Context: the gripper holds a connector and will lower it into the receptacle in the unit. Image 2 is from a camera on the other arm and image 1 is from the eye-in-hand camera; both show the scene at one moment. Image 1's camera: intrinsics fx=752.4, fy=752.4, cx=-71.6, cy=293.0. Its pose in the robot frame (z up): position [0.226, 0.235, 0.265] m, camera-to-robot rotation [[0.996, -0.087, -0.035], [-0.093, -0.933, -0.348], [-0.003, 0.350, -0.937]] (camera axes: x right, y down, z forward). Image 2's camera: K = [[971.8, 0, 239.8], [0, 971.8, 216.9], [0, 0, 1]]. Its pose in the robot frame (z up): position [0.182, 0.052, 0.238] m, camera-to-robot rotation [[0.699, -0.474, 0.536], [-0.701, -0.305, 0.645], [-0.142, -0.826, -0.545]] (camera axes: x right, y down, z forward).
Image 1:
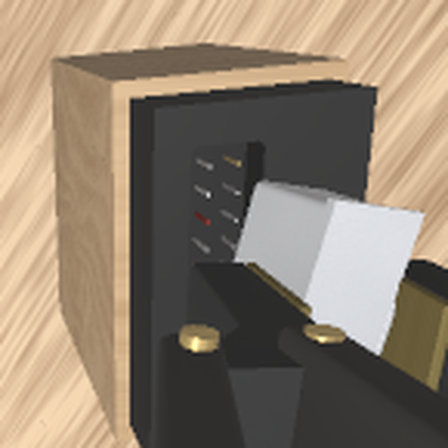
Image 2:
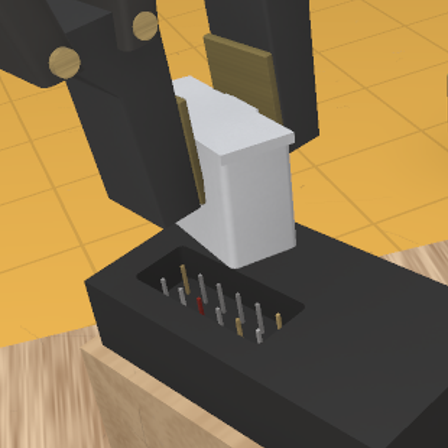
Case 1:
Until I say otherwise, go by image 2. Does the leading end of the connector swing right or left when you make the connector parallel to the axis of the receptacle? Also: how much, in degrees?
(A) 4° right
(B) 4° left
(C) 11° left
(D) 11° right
A
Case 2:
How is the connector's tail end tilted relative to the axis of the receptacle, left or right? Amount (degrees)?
right, 4°
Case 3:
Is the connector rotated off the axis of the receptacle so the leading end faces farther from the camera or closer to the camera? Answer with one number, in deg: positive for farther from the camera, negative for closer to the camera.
-5
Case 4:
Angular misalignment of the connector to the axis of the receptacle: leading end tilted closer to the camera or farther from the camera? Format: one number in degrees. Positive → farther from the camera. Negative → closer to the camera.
-5
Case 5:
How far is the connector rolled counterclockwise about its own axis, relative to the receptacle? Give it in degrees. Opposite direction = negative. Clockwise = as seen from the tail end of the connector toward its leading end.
-14
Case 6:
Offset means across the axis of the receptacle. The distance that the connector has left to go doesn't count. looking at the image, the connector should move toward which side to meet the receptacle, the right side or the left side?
the left side
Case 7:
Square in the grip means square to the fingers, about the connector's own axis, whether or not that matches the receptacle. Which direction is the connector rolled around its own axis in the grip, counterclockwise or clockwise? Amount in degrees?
clockwise, 10°
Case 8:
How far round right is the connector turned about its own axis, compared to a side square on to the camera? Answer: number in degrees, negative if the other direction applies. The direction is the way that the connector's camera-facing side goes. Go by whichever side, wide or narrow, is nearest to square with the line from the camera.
26
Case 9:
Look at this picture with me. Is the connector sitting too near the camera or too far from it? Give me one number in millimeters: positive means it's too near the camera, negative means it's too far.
+3.0 mm
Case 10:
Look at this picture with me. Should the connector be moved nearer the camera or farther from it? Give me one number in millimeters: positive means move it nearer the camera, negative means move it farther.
-3.0 mm
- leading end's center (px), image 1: (262, 286)
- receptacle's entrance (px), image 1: (224, 237)
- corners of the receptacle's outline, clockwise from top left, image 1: (191, 147), (265, 140), (254, 319), (186, 325)
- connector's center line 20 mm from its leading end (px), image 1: (326, 323)
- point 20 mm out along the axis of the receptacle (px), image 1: (263, 267)
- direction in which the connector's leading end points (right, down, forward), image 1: [-0.10, -0.31, 0.95]
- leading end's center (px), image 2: (216, 220)
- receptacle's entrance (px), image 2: (217, 290)
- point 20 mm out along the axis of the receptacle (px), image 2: (201, 213)
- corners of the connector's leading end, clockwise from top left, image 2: (143, 197), (203, 178), (299, 246), (232, 271)
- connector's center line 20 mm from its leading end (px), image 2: (205, 128)
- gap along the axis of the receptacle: 19.7 mm
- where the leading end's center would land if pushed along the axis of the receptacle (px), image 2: (231, 296)
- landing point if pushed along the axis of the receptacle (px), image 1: (224, 255)
